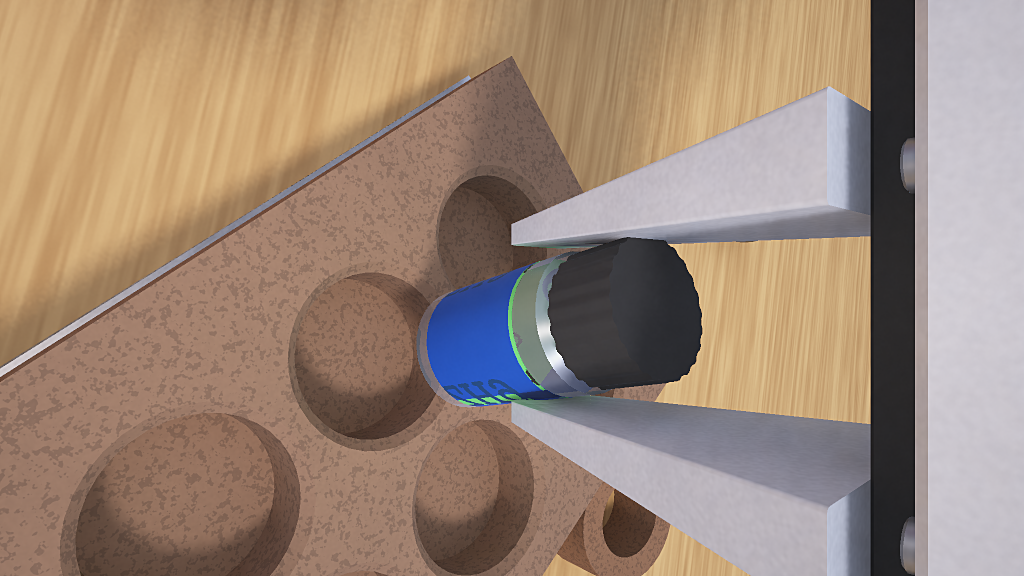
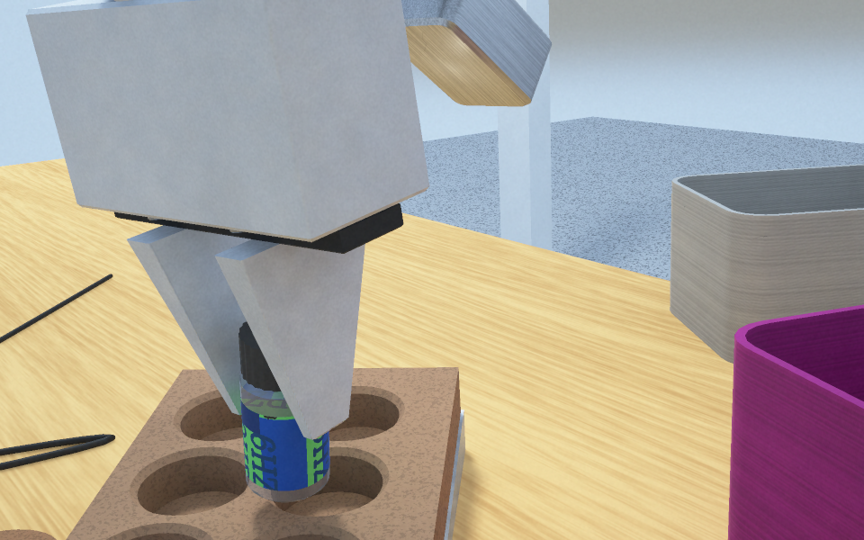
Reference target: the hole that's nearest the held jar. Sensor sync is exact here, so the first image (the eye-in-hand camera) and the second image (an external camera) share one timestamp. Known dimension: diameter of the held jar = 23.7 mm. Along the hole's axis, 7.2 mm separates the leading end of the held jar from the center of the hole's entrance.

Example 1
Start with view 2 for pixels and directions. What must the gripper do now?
Swing the held jar's back end 4° left and 6° farther from the camera, pivoting on its leading end. Move the held jar 11 mm right and 9 mm farther from the camera. Then slide it straight in.
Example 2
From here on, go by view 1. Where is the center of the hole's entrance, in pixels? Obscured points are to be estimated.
(381, 354)
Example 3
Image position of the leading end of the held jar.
(460, 349)
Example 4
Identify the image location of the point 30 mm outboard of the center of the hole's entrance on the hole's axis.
(472, 354)
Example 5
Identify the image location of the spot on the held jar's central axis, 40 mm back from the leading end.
(610, 316)
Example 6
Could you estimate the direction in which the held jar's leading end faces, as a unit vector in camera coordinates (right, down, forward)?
[-0.65, 0.20, 0.73]
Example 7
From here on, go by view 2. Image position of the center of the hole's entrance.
(326, 479)
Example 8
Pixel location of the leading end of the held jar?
(288, 480)
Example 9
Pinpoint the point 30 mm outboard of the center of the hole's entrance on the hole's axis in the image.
(317, 390)
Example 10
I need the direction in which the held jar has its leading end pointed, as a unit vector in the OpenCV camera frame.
[-0.02, 0.90, 0.44]
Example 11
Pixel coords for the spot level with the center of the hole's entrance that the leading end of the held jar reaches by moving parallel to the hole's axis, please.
(290, 501)
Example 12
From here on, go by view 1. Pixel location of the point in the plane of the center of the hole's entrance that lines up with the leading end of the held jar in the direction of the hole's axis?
(440, 349)
